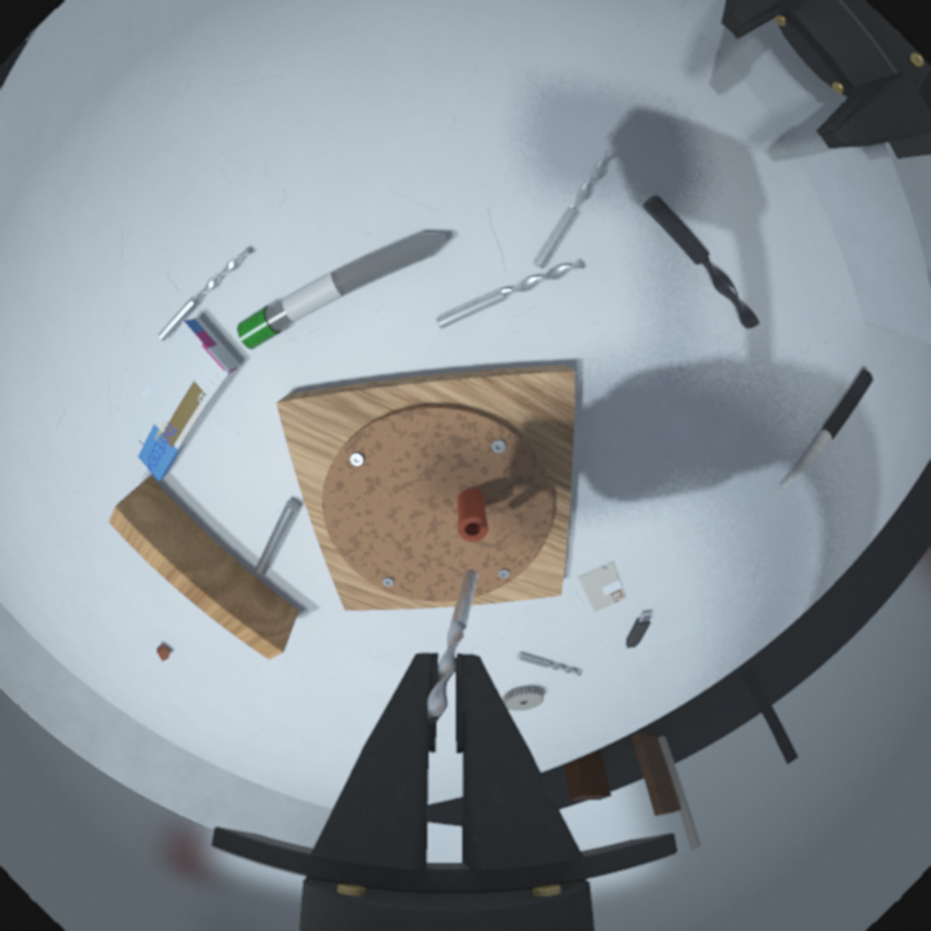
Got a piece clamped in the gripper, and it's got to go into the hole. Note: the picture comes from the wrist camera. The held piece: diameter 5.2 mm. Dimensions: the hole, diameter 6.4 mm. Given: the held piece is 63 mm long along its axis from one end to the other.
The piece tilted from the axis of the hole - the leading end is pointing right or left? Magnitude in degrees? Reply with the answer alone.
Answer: Right, 11 deg
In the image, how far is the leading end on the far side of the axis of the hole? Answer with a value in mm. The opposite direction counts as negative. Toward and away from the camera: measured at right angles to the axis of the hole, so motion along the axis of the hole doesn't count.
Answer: 10.2
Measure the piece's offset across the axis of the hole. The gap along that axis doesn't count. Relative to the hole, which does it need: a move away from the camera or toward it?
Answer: toward
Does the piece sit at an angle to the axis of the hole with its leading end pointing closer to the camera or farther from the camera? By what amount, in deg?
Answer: Farther, 7 deg
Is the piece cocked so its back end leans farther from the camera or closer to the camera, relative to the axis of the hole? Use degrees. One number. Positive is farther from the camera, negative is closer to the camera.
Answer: -7
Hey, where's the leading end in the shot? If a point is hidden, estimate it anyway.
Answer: [471, 573]
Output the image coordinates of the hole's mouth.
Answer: [473, 529]
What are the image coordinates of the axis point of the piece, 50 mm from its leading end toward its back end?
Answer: [443, 680]
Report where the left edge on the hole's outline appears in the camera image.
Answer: [464, 530]
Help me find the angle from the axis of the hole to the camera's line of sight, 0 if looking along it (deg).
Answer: 36 deg
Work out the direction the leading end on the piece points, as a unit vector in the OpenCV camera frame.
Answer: [0.16, -0.35, 0.92]
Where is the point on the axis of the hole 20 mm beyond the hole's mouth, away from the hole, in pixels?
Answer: [476, 564]
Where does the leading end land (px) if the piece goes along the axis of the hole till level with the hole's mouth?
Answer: [469, 550]
